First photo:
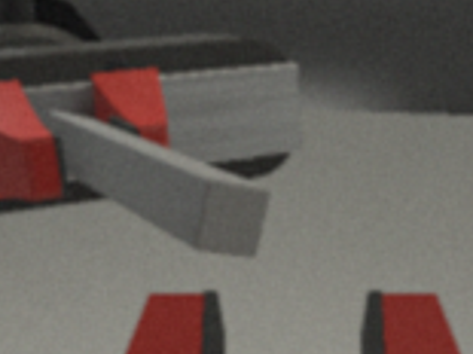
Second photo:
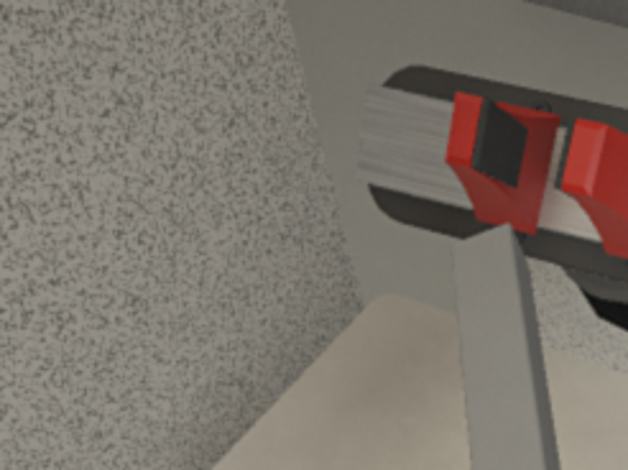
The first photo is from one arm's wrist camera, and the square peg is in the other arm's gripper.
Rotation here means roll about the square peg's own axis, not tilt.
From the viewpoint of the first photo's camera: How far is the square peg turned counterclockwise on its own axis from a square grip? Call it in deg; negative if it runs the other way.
-18
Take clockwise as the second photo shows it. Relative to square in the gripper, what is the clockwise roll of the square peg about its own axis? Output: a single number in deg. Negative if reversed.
-18
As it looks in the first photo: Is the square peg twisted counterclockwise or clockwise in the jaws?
clockwise
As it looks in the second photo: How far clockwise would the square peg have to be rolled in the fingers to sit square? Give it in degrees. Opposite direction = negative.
18
